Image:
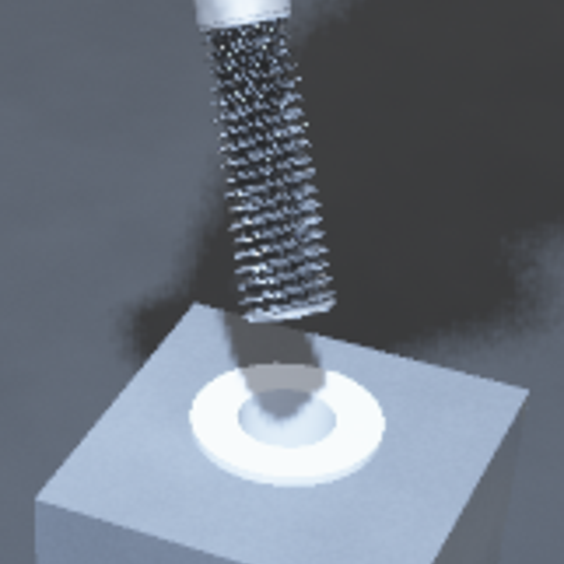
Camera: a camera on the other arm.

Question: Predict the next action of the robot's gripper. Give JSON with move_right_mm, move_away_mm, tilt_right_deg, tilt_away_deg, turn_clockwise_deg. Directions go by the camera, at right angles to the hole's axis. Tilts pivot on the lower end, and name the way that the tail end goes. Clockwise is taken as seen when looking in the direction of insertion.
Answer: {"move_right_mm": 0.7, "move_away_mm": 0.9, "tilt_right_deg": 14, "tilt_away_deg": -26, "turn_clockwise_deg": 0}
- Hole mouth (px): [286, 418]
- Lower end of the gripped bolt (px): [289, 313]
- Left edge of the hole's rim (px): [237, 414]
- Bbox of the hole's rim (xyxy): [237, 389, 336, 448]
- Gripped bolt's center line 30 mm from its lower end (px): [253, 77]
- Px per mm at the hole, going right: 7.5
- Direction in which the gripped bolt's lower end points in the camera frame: [0.19, 0.95, 0.24]
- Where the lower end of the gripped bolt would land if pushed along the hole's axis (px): [281, 421]
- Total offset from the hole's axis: 1 mm
